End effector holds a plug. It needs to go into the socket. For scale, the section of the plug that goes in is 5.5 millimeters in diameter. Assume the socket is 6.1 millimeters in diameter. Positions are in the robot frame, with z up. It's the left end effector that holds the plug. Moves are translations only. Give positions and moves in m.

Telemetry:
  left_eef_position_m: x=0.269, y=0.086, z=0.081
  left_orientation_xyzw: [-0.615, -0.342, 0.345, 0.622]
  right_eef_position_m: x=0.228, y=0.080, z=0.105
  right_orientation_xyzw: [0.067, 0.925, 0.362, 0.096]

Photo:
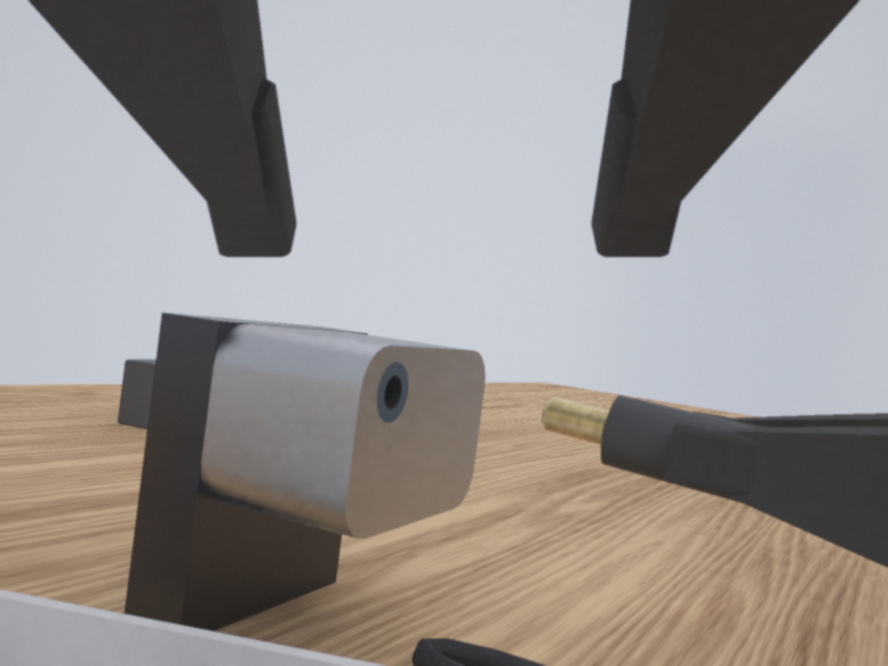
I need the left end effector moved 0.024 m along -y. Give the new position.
x=0.269, y=0.062, z=0.081
